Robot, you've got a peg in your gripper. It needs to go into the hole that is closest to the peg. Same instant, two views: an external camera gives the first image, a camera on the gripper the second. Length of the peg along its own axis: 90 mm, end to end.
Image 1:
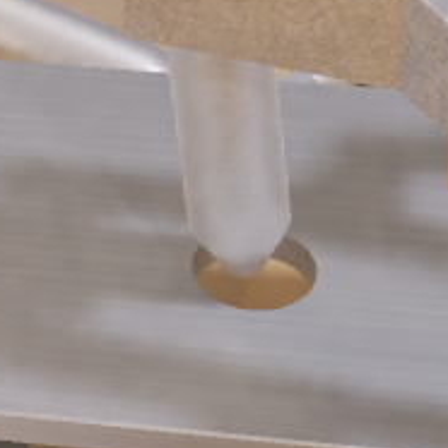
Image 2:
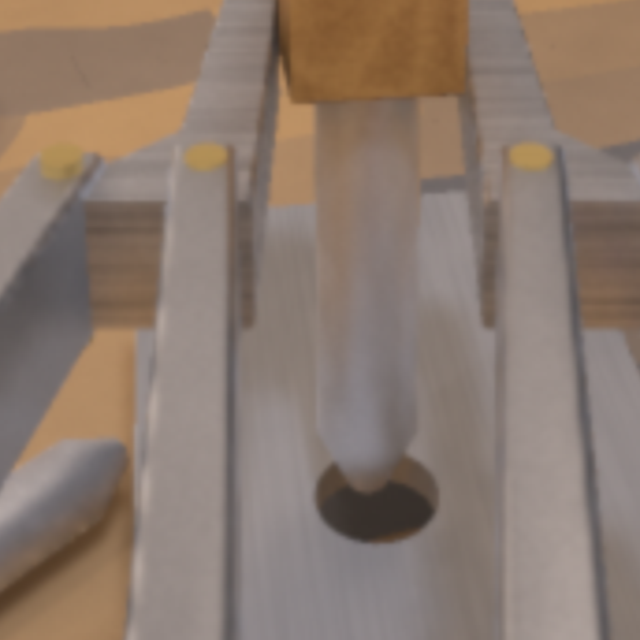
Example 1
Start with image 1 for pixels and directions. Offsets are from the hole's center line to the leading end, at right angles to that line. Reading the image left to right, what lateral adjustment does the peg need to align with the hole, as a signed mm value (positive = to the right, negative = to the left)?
+1.3 mm
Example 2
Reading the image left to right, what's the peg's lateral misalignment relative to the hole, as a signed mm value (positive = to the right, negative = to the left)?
-1.3 mm
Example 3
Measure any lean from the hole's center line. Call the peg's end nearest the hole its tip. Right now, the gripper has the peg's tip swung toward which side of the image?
Right
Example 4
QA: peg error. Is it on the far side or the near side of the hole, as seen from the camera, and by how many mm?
Near side, 1.1 mm
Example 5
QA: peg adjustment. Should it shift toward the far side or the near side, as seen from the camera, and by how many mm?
Far side, 1.1 mm
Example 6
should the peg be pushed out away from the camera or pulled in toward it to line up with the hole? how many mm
pushed out away from the camera, 1.1 mm
